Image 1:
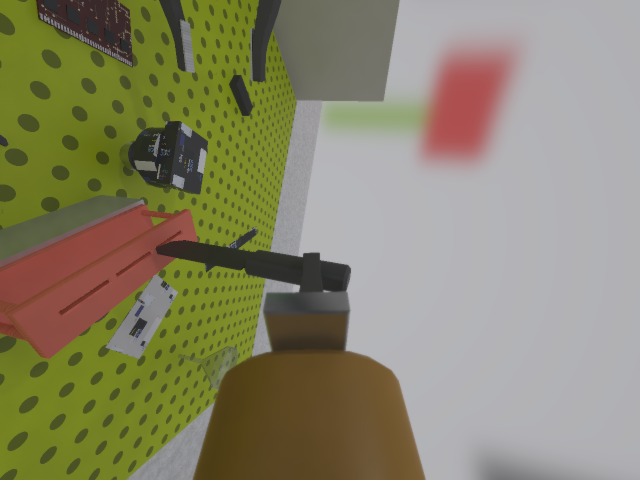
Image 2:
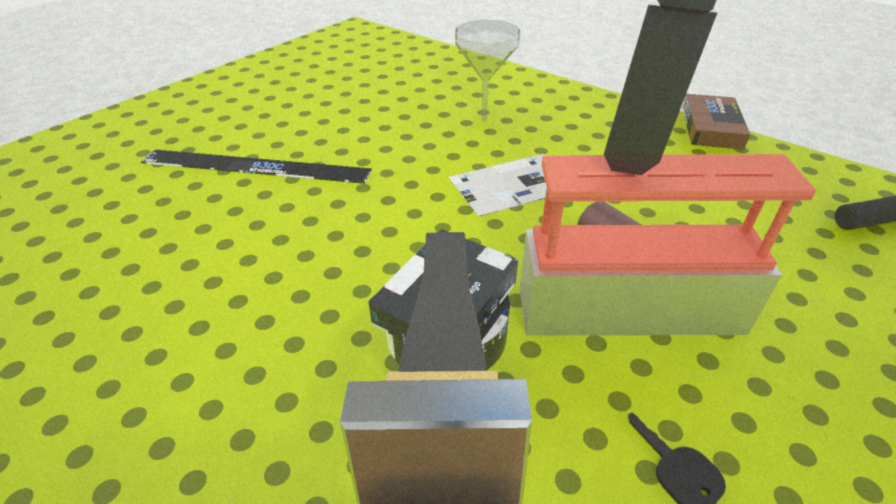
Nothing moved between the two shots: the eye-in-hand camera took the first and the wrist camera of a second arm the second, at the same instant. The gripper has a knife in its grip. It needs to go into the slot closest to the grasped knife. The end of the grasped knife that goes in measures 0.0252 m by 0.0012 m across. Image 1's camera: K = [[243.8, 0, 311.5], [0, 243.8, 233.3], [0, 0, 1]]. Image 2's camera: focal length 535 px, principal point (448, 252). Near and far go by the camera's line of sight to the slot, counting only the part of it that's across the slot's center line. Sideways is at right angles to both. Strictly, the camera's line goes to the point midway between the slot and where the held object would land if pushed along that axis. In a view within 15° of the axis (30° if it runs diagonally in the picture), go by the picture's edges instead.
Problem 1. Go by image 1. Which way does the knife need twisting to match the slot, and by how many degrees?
Counterclockwise, 9°
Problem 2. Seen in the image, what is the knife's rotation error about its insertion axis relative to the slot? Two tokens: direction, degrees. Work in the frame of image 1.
clockwise 9
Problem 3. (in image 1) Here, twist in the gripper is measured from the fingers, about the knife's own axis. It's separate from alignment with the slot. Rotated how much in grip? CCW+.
-15°
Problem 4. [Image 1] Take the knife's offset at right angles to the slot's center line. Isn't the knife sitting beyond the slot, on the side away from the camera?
No
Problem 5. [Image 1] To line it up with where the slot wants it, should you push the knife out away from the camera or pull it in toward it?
Push out
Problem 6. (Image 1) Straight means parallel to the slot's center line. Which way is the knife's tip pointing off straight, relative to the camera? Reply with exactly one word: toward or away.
away
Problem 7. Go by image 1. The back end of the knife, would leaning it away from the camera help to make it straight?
Yes
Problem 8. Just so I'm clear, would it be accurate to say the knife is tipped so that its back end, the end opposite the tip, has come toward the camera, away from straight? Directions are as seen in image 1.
Yes
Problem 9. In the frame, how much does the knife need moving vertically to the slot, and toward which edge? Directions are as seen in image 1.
4.7 mm, toward the top edge
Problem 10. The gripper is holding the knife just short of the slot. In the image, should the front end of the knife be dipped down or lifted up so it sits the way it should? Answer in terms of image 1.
down
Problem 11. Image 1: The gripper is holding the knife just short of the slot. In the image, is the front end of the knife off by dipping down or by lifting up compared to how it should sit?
up
